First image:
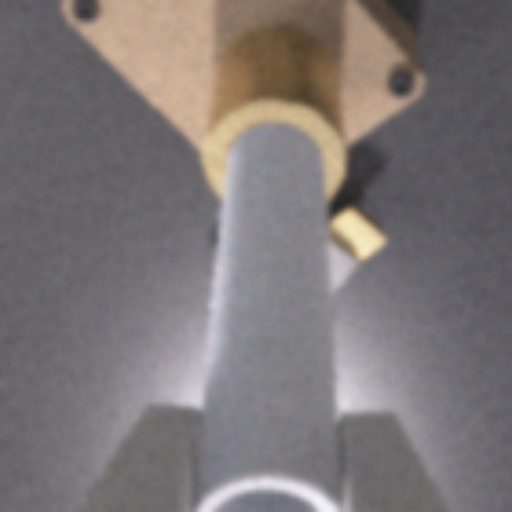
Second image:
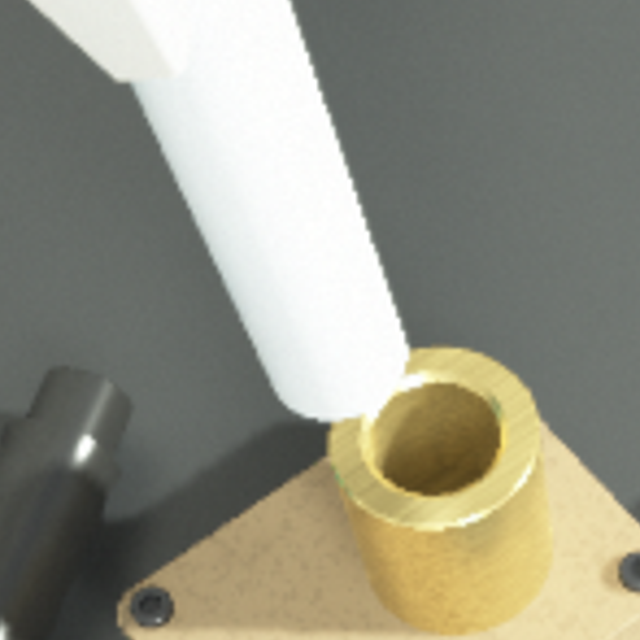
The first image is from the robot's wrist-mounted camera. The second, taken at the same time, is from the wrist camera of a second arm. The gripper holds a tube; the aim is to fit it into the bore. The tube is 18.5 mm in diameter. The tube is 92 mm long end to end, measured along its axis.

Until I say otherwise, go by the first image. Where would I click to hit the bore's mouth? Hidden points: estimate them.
(274, 162)
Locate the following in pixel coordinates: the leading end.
(275, 165)
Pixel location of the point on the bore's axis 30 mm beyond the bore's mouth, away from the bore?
(271, 250)
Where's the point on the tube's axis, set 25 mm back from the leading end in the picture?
(274, 236)
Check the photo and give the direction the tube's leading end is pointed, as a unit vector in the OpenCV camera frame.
[0.00, -0.35, 0.94]
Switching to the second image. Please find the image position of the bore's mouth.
(433, 434)
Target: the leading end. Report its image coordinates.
(338, 360)
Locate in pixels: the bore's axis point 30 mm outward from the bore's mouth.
(407, 311)
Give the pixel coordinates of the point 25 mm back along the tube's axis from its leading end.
(291, 245)
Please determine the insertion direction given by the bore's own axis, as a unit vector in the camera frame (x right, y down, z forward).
[0.02, 0.43, 0.90]
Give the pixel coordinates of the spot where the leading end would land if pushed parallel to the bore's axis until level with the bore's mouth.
(357, 429)
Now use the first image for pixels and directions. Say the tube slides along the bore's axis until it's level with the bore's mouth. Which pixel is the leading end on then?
(277, 118)
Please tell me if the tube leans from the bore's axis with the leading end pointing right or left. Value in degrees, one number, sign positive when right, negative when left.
0
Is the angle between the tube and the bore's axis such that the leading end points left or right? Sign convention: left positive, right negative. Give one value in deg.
0
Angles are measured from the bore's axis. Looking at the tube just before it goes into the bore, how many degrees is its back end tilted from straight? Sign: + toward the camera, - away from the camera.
+4°
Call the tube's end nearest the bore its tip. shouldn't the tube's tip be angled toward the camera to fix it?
yes
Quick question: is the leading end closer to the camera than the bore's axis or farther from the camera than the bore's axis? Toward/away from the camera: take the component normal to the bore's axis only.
closer
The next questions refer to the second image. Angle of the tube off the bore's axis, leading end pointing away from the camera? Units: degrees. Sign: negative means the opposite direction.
-2
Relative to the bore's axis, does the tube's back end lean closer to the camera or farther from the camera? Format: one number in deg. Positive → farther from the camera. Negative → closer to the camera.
2
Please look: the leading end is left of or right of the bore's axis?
left
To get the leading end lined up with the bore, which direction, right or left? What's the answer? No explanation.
right
